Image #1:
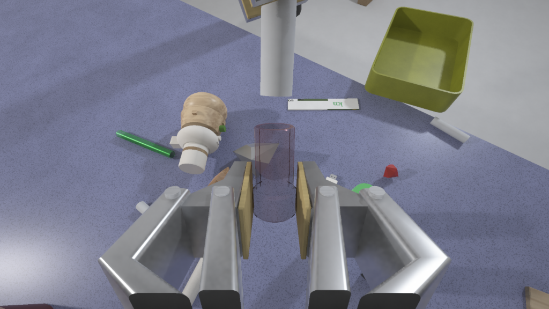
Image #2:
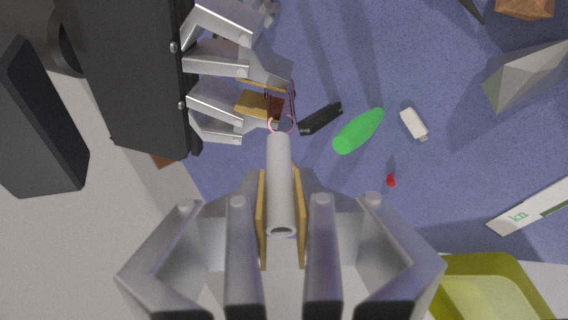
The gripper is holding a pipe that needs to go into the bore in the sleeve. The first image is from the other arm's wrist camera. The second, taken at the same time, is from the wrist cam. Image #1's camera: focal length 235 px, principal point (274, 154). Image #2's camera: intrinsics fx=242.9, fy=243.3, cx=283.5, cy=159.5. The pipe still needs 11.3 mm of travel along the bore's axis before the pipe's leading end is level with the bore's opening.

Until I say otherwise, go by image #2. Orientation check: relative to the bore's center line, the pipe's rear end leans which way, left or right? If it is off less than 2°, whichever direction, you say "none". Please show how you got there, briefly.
Tip at (278, 140)
30 mm back along its center line: (280, 194)
If it were straight, that would be at (280, 192)
The difference has a component of 0.9 px left
At about 2.55 px/mm, that's 0.9 / 2.55 = 0.4 mm
Its rear end leans asin(0.4 / 30) = 1° that way, so its tip points right
Answer: none

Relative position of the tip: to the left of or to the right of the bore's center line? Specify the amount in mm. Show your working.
Tip at (278, 140), bore at (281, 124)
Gap along the axis ≈ 11.3 mm
Pushed straight in, it lands at (277, 124)
Its miss has a component of 4.3 px left
Scale that way ≈ 1.98 px/mm
Offset = 4.3 / 1.98 = 2.2 mm
Answer: left, 2.2 mm
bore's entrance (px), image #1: (274, 126)
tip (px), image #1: (276, 95)
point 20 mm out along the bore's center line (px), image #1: (274, 69)
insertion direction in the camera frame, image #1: [0.00, 0.95, 0.30]
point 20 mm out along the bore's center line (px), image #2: (283, 153)
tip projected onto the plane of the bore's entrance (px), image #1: (276, 127)

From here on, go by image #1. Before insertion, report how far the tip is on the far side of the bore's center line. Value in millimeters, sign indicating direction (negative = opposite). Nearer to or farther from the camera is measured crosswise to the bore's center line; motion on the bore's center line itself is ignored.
-2.1

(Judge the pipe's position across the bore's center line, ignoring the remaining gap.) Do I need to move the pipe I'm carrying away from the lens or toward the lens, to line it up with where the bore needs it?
I need to move it away from the lens.
